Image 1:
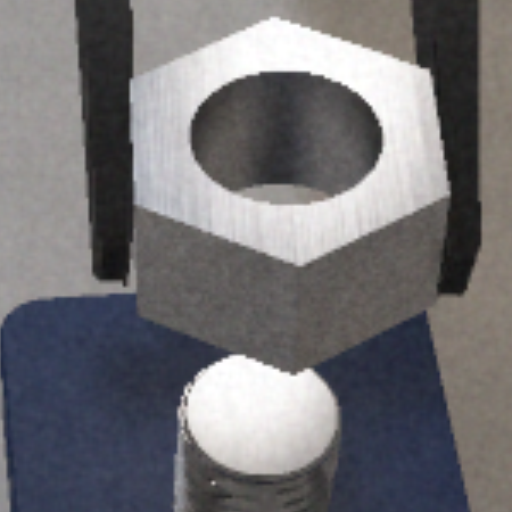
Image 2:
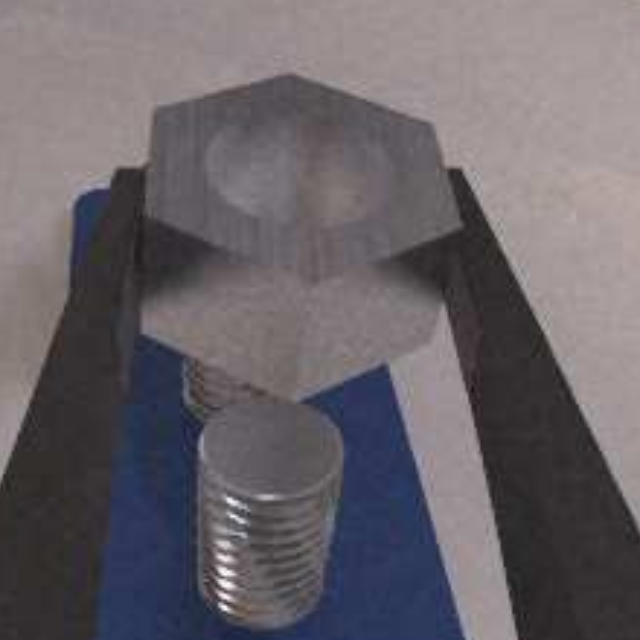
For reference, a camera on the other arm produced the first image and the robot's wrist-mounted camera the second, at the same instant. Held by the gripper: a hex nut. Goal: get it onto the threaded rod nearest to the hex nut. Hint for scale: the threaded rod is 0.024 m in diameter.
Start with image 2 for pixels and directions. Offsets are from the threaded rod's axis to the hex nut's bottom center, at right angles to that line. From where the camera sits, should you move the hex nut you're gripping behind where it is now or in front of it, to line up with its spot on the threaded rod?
Behind
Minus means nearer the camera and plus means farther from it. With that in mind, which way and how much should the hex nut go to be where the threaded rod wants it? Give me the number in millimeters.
+1 mm
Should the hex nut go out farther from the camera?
Yes
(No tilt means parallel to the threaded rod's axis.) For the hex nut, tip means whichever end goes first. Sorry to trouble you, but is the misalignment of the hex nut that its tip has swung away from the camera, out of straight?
Yes
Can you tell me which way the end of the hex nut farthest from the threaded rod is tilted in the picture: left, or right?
Right
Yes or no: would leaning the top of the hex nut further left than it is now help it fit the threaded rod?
yes
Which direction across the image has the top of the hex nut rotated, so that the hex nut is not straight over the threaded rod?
Right
